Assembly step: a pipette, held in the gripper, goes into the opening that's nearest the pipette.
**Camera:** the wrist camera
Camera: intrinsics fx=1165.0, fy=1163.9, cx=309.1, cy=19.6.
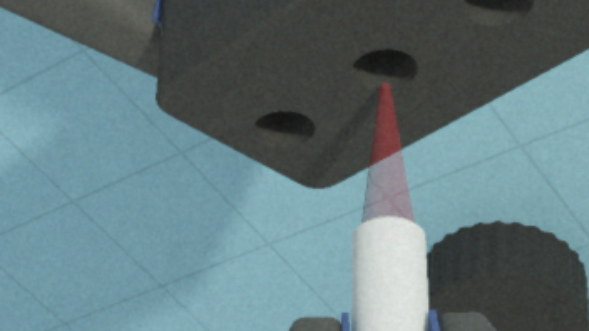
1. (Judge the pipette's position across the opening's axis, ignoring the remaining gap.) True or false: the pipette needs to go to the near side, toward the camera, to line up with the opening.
True
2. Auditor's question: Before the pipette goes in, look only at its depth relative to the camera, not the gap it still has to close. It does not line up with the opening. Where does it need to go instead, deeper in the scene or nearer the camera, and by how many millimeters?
Nearer the camera, 5 mm
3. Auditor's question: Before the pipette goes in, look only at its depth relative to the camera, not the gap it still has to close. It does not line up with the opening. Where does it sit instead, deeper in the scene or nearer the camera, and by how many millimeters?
Deeper in the scene, 5 mm
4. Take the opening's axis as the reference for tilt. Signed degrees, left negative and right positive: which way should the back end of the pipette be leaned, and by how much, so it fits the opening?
+3°
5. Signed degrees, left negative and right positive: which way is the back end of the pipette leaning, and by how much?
-3°
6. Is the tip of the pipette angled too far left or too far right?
Too far right
